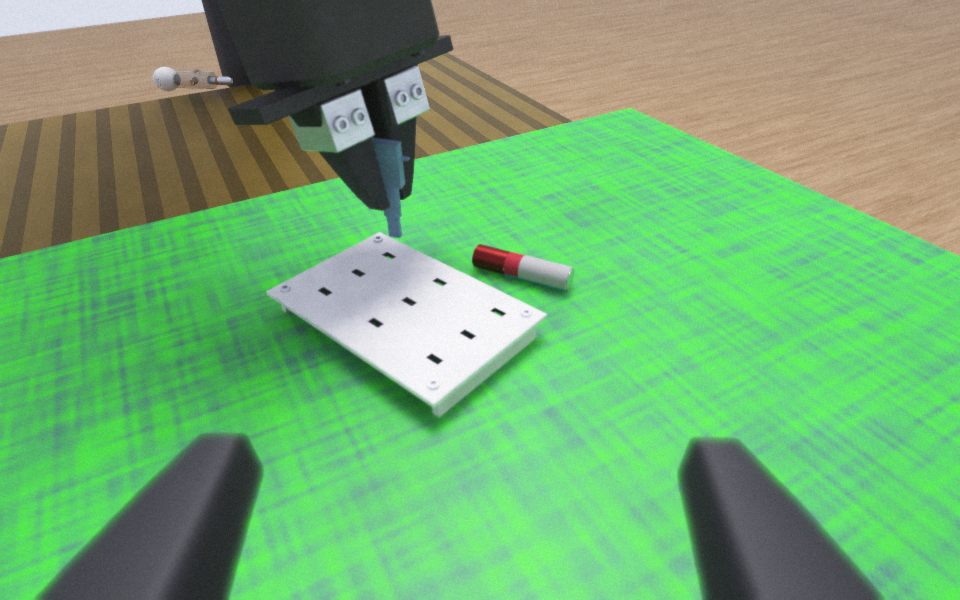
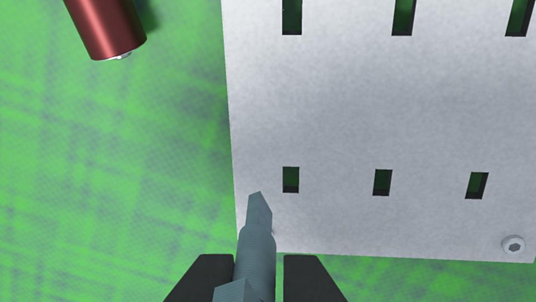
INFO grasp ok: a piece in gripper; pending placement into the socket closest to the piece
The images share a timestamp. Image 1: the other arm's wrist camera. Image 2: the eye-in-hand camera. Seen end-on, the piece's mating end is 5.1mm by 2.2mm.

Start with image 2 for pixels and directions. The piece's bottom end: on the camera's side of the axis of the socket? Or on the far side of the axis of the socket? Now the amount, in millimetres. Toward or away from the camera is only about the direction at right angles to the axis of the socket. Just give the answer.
0.5 mm to the far side
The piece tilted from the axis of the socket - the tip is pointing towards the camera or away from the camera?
away
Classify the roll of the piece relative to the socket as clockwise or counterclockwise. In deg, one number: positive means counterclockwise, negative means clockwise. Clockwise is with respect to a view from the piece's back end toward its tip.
24.3
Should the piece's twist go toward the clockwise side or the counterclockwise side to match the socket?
clockwise
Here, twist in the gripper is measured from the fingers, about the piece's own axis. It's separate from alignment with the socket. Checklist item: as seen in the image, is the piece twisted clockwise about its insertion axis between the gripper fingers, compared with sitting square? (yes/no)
No
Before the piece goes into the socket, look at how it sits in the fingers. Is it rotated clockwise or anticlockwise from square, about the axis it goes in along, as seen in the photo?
It's rotated anticlockwise from square.
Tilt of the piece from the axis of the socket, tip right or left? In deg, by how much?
2.6° left
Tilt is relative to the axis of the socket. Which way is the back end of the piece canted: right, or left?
It's canted right.
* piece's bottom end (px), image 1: (395, 236)
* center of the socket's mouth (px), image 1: (388, 255)
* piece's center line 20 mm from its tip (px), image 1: (390, 195)
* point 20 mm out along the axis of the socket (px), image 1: (383, 214)
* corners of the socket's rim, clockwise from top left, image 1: (381, 254), (386, 252), (396, 256), (390, 259)
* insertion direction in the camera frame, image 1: [0.02, 0.80, 0.60]
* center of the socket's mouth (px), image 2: (290, 180)
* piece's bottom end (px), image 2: (260, 203)
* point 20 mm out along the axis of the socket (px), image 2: (285, 255)
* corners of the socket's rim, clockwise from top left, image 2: (283, 166), (298, 167), (298, 192), (283, 192)
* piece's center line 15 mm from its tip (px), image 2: (256, 261)
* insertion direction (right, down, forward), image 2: [0.08, -0.52, 0.85]
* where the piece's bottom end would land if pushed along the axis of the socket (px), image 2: (264, 179)
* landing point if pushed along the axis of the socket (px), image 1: (397, 250)
